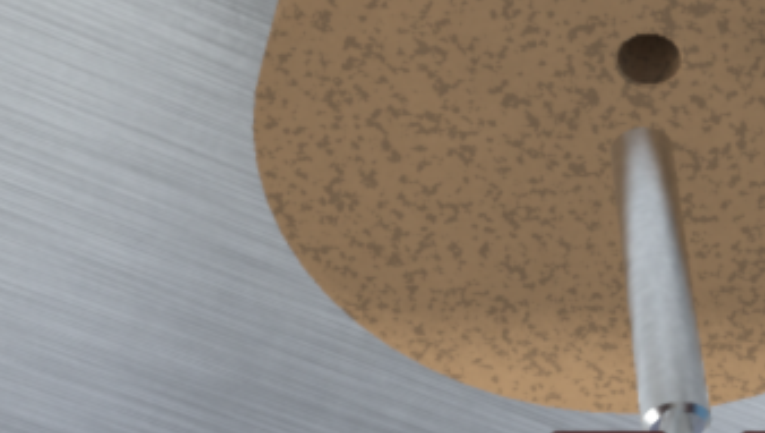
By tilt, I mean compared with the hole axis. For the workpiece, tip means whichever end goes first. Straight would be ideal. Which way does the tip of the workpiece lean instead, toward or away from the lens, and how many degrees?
Toward the lens, 7°
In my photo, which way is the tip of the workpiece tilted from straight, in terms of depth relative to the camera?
Toward the camera
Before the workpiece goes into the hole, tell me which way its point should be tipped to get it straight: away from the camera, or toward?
Away
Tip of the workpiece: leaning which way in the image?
Left
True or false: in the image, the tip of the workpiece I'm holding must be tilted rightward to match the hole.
True
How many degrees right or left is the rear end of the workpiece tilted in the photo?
7° right.
